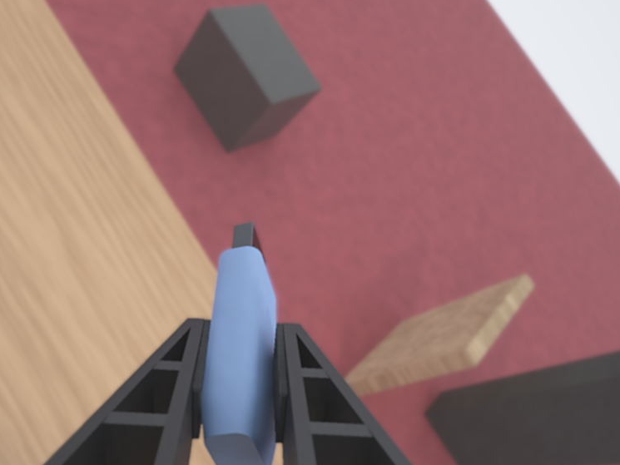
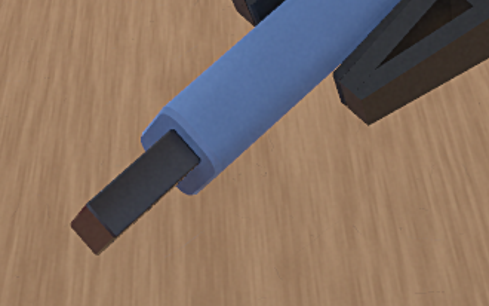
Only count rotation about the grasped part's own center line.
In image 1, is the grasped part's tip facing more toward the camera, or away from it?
away
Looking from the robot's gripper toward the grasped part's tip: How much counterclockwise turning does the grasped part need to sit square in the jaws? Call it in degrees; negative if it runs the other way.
-17.6
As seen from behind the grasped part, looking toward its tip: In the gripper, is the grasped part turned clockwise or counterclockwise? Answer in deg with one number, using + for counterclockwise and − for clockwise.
17.6
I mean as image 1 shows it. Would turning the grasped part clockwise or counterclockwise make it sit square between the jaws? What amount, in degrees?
17.6° clockwise
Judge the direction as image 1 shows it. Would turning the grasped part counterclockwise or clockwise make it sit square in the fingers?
clockwise
